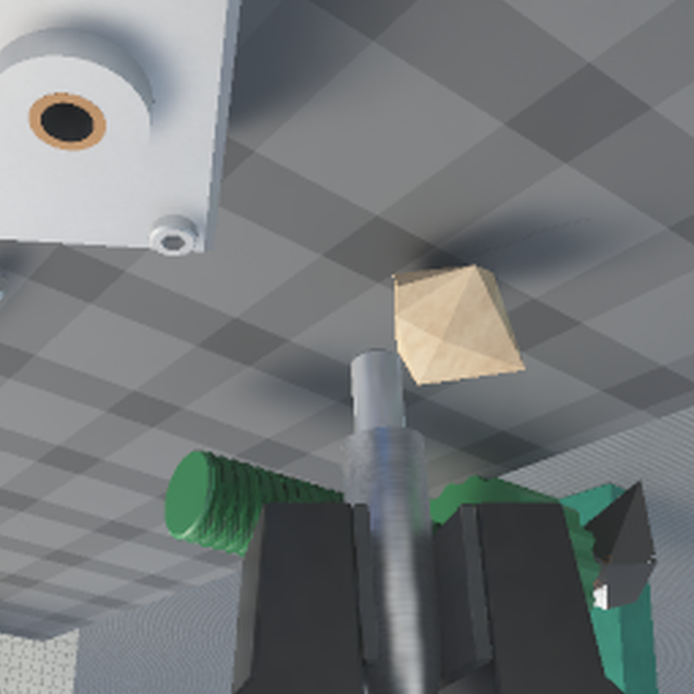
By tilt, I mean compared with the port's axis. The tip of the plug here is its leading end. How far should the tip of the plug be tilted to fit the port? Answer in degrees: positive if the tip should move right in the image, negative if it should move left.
+5°
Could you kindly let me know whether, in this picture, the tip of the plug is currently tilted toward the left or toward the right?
The tip is tilted toward the left.
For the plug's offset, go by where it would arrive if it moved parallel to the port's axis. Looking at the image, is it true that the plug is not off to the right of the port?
No
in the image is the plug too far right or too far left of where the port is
too far right
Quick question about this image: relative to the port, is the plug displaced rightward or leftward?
It's displaced rightward.
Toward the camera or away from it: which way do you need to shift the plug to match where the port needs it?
Toward
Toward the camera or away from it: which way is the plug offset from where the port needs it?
Away
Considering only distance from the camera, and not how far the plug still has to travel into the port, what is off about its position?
It is too far from the camera
